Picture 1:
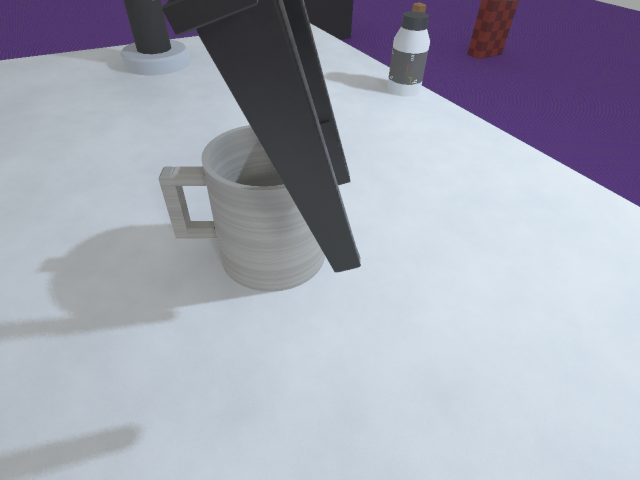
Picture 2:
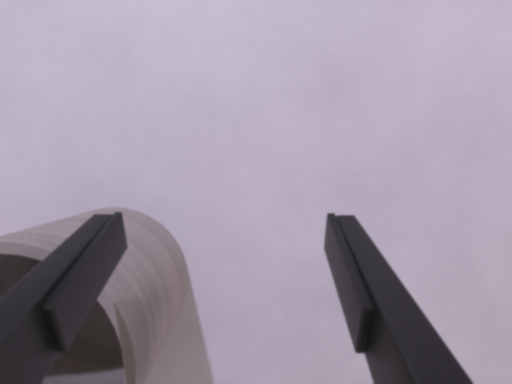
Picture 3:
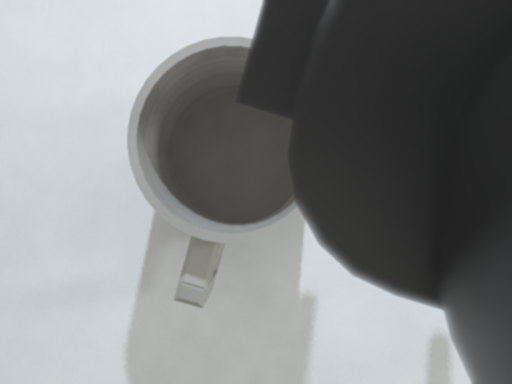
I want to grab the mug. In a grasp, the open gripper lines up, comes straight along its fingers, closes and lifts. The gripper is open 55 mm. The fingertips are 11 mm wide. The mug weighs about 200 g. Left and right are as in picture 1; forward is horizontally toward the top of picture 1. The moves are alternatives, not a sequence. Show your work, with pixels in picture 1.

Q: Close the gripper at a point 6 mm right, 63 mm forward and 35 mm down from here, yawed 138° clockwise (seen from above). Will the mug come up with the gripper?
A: Open fingertips: (316, 180) and (376, 218)
Their height above the table: 51 mm
Way in: a finger hits the mug at (313, 143).
Answer: No

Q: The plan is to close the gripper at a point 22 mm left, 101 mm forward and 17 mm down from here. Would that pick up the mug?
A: Open fingertips: (305, 125) and (304, 165)
Their height above the table: 69 mm
Way in: clear.
The fingers overlap it by 16 mm from their tips.
Width at the pads: 9 mm
Once gripped, the pads press on it head-on.
Weight: about 200 g
Center of mass: (262, 214)
The pads can hold that.
Answer: Yes

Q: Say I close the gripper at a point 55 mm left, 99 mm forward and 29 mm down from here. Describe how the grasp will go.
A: Open fingertips: (260, 139) and (252, 181)
Their height above the table: 57 mm
Way in: clear.
The fingers overlap it by 30 mm from their tips.
Width at the pads: 11 mm
Once gripped, the pads press on it about 10° from head-on.
Weight: about 200 g
Center of mass: (262, 214)
The pads can hold that.
Answer: It's held firmly, and lifts cleanly.

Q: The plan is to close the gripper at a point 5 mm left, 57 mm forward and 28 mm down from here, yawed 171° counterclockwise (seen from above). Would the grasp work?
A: Open fingertips: (322, 222) and (333, 170)
Their height above the table: 58 mm
Way in: clear.
The fingers overlap it by 14 mm from their tips.
They meet a corner or a slope.
That's too steep for friction to hold.
Answer: No.

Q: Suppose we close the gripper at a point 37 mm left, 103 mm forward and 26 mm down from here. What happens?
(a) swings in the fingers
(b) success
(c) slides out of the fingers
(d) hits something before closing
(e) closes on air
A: Open fingertips: (284, 134) and (280, 174)
Their height above the table: 60 mm
Way in: clear.
The fingers overlap it by 26 mm from their tips.
Width at the pads: 5 mm
Once gripped, the pads press on it about 5° from head-on.
Weight: about 200 g
Center of mass: (262, 214)
The pads can hold that.
Answer: b
